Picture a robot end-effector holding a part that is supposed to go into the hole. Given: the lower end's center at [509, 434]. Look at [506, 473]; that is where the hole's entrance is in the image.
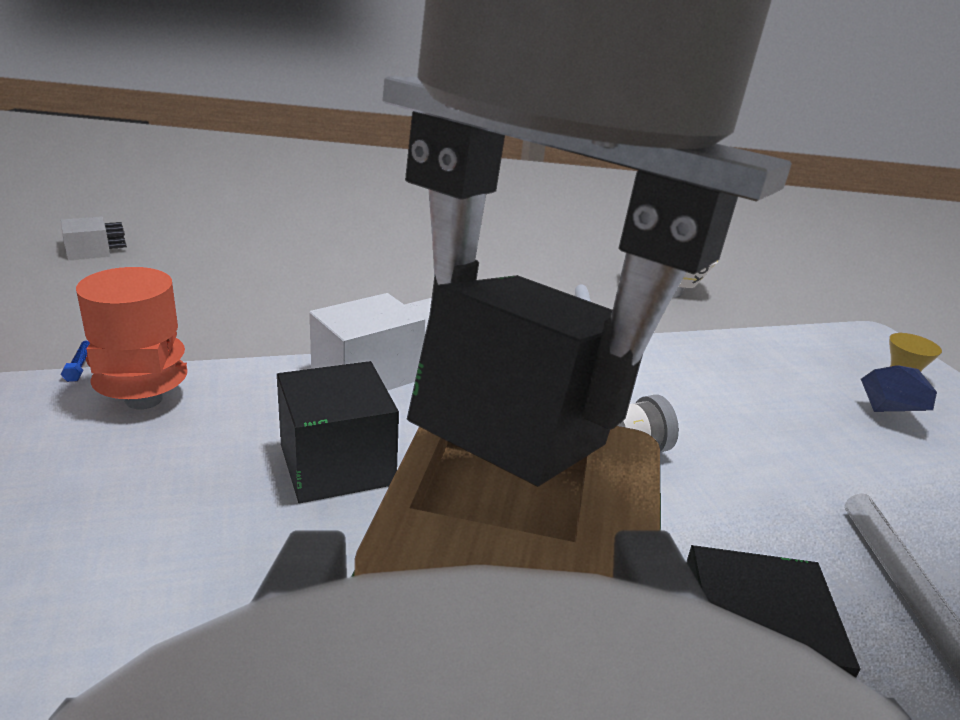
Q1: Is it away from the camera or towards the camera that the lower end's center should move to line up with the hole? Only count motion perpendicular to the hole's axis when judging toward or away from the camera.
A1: away
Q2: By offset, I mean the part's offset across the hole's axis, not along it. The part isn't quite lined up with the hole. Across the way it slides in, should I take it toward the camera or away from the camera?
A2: away
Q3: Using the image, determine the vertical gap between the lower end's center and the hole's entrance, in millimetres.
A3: 15
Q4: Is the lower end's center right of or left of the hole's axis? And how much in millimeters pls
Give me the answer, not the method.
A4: 0 mm
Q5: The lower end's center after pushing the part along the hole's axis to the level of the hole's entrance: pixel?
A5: [503, 479]
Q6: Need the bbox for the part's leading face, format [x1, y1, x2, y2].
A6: [408, 393, 602, 486]
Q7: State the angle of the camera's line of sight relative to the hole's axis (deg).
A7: 52
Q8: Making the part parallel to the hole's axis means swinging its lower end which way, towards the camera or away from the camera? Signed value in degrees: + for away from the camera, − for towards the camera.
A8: 12
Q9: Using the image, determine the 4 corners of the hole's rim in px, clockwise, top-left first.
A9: [449, 417], [589, 444], [575, 542], [409, 508]
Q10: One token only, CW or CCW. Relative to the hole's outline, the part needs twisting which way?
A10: CCW
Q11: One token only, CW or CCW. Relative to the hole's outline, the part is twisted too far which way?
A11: CW
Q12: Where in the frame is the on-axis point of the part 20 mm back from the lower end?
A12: [528, 363]
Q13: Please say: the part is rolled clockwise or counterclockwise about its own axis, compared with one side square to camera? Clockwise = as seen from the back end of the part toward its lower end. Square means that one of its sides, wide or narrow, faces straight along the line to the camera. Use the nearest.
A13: clockwise
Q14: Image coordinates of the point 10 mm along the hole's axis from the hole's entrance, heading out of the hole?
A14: [509, 444]
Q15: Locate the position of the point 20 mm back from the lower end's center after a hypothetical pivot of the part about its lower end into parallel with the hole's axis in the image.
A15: [517, 367]
